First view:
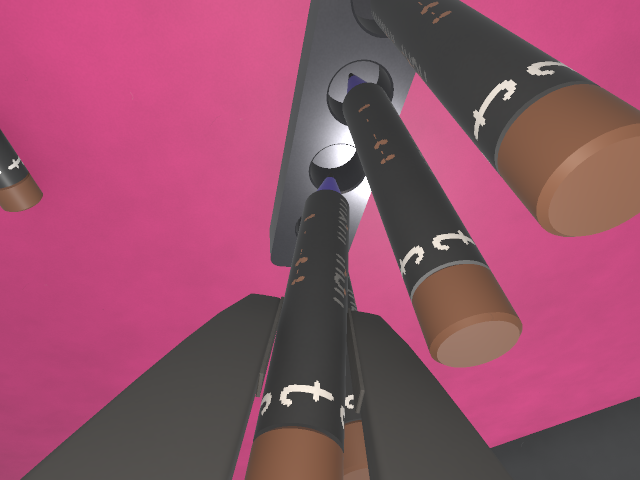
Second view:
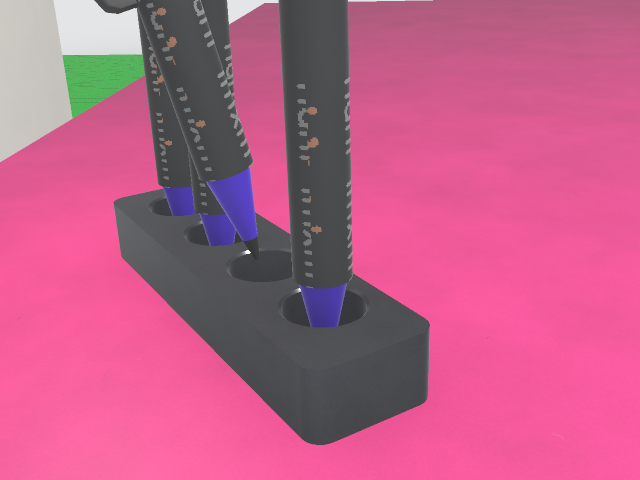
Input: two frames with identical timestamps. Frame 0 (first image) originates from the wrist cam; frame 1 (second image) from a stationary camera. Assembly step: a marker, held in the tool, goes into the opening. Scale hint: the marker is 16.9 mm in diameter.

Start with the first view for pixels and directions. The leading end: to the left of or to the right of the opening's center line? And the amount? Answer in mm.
Left, 4 mm

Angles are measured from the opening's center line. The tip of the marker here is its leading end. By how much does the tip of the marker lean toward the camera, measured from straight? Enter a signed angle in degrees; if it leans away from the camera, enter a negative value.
-11°

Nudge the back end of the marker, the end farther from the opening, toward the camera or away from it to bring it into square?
Away from it

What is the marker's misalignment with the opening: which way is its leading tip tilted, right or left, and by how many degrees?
Right, 8 degrees

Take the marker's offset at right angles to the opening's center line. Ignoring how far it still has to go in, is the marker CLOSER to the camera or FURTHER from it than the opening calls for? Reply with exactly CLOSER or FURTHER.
CLOSER

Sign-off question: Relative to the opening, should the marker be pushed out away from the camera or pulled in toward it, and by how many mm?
Out away from the camera, 1 mm
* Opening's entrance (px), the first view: (338, 170)
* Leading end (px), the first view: (331, 174)
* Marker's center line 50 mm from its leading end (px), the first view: (323, 238)
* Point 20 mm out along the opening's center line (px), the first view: (345, 197)
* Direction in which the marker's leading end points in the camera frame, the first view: [0.07, -0.57, 0.82]
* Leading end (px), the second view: (257, 258)
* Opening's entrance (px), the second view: (266, 263)
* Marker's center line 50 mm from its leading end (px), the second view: (205, 108)
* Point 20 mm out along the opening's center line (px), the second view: (262, 205)
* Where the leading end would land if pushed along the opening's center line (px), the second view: (257, 267)
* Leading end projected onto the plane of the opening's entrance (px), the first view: (330, 170)

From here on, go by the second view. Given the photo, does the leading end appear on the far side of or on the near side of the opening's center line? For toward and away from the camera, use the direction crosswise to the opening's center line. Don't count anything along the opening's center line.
Near side

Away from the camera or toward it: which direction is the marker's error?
Toward the camera.
